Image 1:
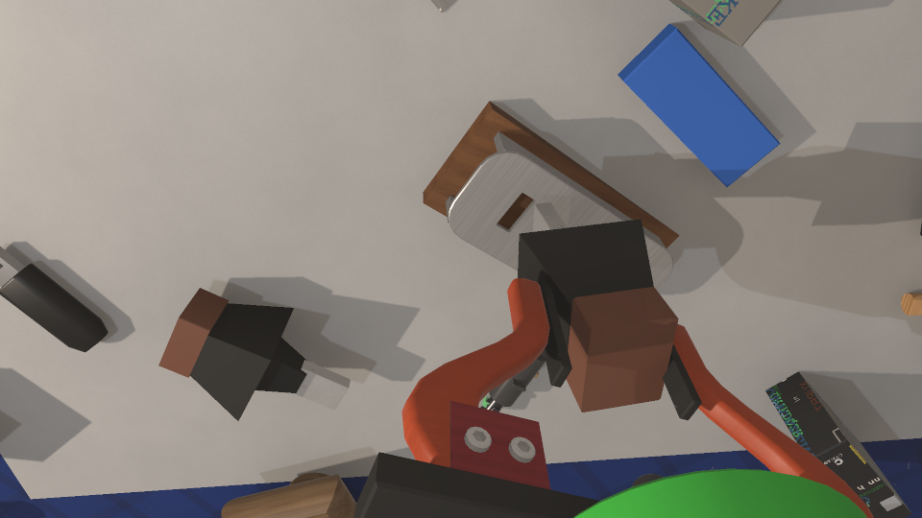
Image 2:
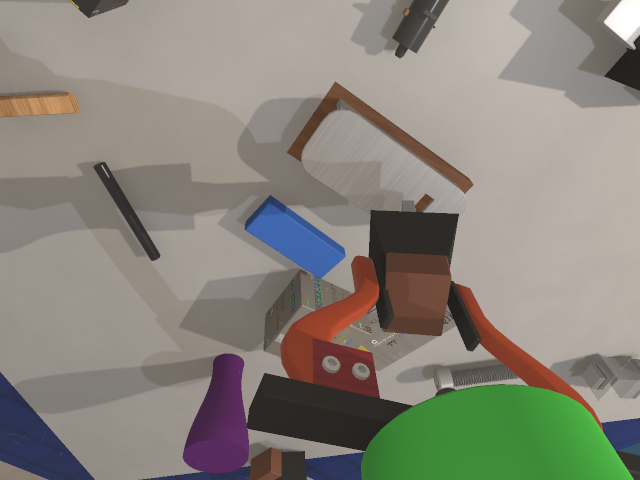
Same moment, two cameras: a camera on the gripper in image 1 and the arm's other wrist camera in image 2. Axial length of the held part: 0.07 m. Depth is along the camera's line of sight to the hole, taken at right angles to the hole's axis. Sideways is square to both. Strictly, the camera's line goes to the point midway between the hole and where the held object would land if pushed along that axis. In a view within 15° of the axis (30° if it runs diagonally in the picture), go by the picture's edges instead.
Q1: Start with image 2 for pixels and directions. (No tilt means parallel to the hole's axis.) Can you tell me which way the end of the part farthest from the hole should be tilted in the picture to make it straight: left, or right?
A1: Right

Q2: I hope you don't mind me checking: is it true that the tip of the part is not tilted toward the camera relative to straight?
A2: Yes

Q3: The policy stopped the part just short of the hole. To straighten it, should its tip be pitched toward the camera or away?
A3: Its tip should be pitched toward the camera.

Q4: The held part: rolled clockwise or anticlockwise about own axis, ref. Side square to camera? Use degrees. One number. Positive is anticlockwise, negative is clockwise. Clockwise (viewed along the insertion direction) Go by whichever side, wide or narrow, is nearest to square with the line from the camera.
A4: -9
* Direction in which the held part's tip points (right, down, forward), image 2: [0.14, -0.51, 0.85]
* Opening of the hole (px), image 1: [515, 212]
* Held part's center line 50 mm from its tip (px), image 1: [597, 315]
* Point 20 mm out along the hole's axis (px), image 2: [428, 227]
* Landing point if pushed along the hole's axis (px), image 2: [405, 207]

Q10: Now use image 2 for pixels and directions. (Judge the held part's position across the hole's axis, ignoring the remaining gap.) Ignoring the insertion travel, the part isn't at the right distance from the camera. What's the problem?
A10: It's too close to the camera.
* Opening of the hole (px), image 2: [420, 207]

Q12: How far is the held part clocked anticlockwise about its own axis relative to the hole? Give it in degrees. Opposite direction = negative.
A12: 36

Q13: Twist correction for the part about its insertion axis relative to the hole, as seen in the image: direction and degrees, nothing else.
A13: clockwise 36°
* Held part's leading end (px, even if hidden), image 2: [407, 213]

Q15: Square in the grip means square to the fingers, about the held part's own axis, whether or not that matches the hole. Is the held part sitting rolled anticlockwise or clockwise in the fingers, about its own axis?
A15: Anticlockwise
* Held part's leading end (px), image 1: [541, 221]
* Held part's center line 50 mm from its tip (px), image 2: [412, 272]
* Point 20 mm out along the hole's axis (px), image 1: [524, 243]
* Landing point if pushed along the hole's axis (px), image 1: [537, 212]

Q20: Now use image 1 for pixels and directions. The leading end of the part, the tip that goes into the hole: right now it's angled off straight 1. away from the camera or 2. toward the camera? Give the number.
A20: 2
